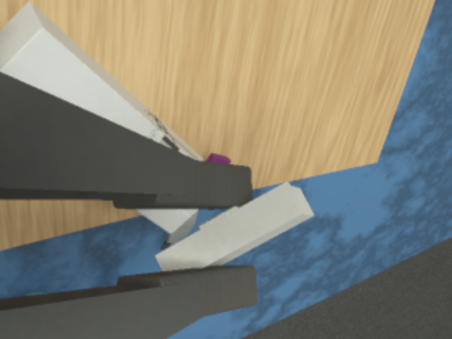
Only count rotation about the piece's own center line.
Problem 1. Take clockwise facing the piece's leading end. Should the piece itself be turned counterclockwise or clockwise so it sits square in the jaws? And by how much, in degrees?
25° counterclockwise
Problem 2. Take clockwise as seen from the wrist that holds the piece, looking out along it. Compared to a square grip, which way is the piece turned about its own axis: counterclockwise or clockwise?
counterclockwise
